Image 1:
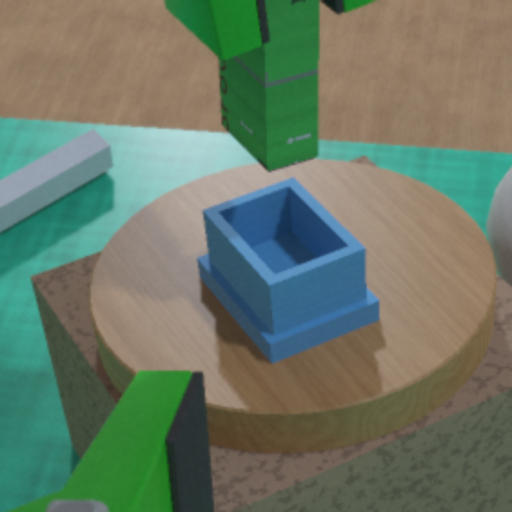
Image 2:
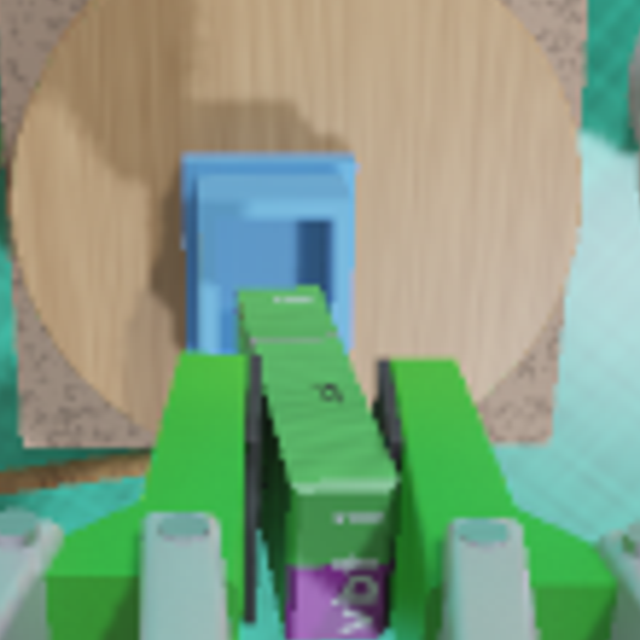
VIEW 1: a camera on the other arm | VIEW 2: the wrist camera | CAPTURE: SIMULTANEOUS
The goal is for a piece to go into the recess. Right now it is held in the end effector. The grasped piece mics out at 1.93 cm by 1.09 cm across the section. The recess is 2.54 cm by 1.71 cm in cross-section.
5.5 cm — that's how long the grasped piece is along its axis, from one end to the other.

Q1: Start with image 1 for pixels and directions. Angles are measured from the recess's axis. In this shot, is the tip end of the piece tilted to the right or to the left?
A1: It's tilted to the left.
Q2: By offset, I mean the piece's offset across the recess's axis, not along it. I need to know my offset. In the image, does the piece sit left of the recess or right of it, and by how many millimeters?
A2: Left of it, 1.2 mm
